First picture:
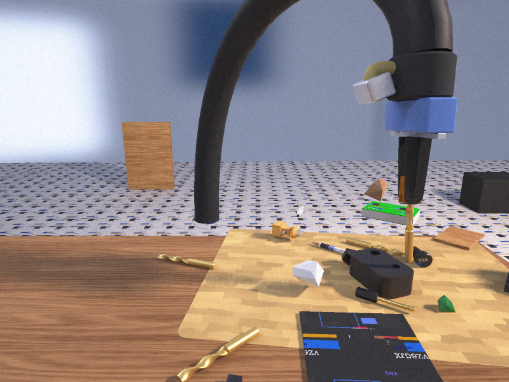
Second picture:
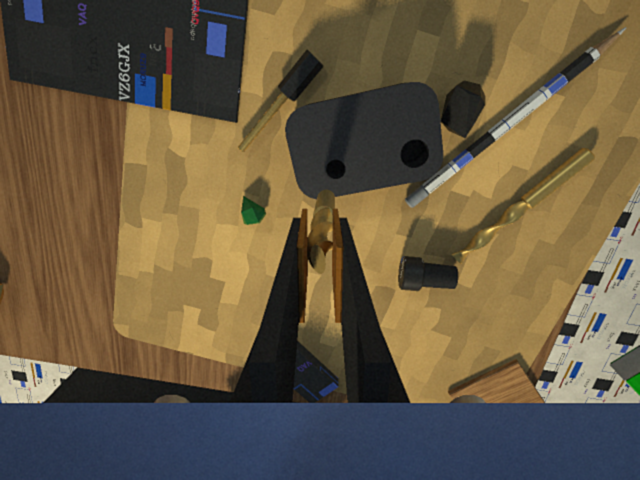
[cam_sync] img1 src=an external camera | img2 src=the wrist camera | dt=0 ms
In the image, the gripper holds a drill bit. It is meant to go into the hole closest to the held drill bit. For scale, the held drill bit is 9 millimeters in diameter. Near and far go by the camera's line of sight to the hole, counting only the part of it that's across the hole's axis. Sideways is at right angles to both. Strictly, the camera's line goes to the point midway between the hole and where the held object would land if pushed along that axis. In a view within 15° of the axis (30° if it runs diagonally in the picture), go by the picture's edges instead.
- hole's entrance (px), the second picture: (335, 169)
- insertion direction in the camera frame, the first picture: [0.01, 0.96, 0.26]
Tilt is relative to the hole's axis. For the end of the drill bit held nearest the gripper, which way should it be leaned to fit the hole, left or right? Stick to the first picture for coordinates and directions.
right
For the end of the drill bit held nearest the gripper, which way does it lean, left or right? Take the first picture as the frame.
left
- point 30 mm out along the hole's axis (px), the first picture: (398, 243)
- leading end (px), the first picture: (408, 261)
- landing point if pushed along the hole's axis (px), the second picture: (327, 194)
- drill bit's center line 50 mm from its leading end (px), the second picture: (322, 223)
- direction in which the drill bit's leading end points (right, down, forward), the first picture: [0.09, 0.97, 0.24]
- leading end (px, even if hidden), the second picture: (326, 198)
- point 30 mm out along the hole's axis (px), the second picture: (333, 182)
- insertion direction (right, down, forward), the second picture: [0.07, -0.37, 0.93]
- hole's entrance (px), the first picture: (395, 266)
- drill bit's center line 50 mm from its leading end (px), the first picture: (409, 222)
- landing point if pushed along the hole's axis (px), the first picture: (407, 267)
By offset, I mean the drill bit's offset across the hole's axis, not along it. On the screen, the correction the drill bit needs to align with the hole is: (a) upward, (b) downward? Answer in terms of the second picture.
(a) upward
